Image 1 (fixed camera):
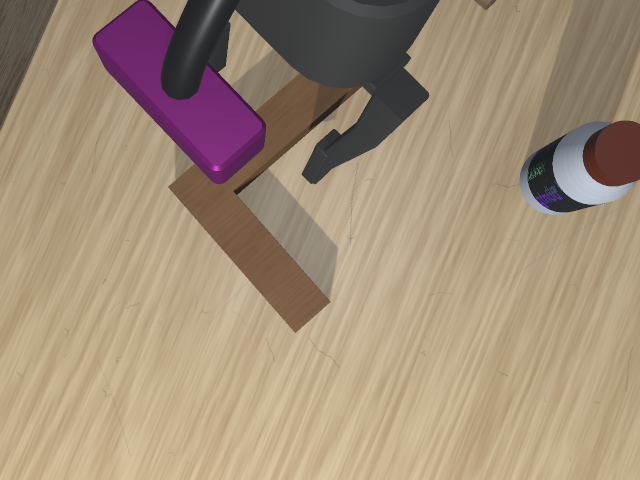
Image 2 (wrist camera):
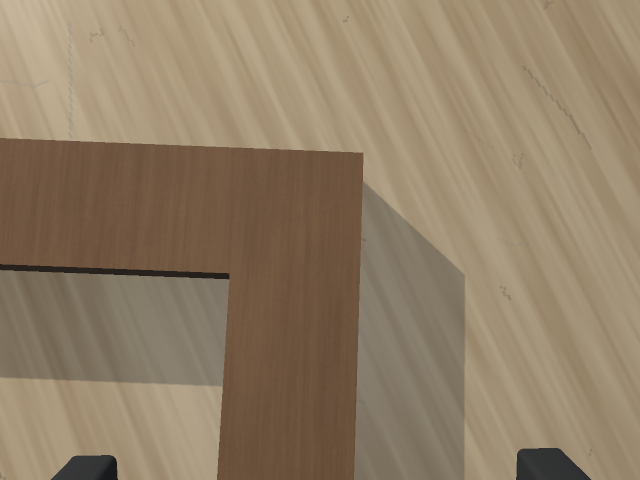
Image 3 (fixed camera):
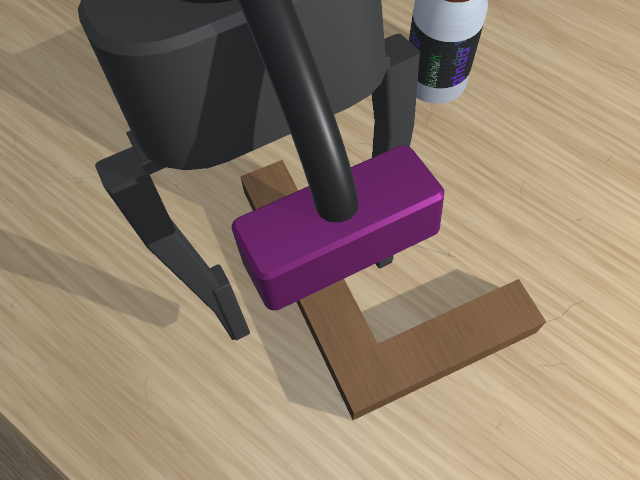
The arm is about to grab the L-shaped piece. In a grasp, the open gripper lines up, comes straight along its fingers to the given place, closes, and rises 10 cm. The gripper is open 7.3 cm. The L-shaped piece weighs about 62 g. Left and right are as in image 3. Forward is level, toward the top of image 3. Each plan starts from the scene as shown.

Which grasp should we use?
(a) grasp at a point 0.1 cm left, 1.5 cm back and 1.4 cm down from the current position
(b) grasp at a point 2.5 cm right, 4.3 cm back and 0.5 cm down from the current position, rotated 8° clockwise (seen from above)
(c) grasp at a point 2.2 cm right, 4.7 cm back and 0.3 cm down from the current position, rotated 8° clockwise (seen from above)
(a)
